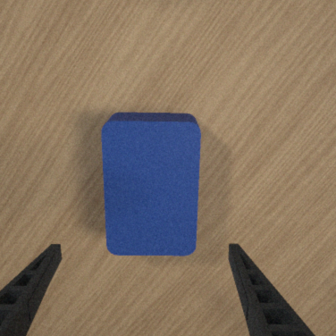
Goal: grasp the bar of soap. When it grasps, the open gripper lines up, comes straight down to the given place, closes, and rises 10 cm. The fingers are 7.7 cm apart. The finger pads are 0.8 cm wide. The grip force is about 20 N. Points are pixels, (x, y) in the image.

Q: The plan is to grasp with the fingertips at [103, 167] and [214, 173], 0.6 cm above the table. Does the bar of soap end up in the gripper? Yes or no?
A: Yes
